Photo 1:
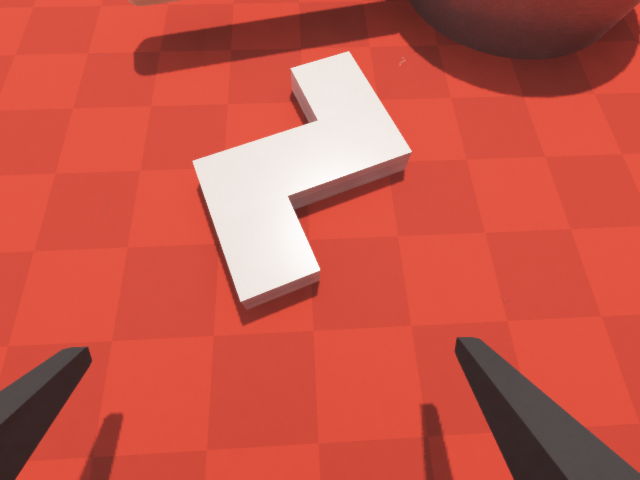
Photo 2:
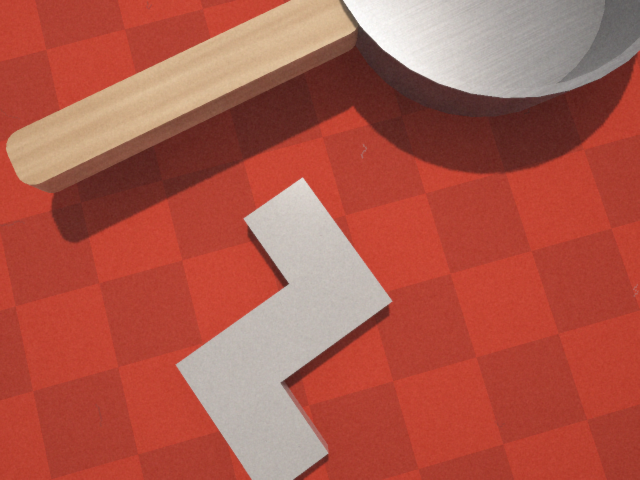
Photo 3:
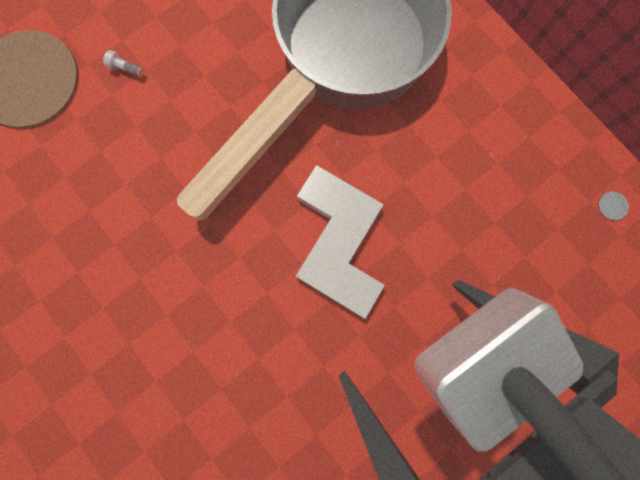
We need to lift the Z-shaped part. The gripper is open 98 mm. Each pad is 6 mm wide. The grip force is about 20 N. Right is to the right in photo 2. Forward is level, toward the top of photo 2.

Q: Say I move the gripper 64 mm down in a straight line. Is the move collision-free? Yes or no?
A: No
